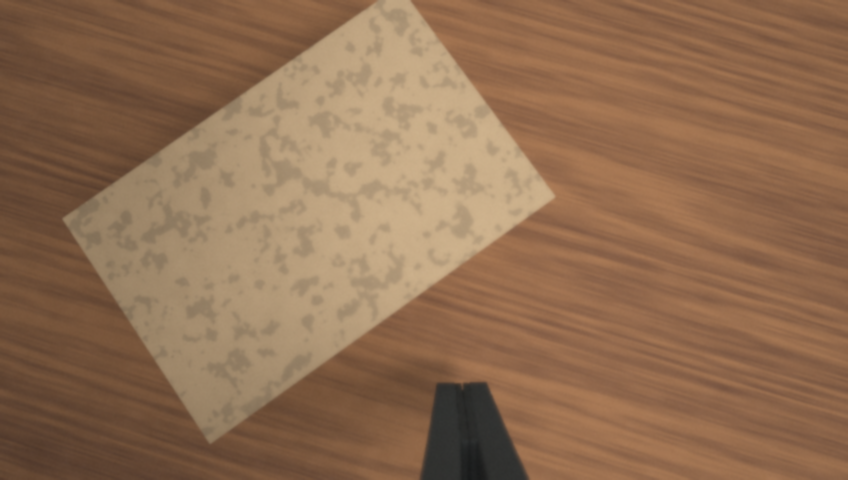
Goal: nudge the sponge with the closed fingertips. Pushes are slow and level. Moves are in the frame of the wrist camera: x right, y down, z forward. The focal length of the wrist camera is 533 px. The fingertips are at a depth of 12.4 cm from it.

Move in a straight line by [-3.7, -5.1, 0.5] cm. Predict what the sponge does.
It slides along with almost no turn.

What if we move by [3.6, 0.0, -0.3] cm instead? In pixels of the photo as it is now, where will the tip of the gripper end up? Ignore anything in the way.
[622, 416]
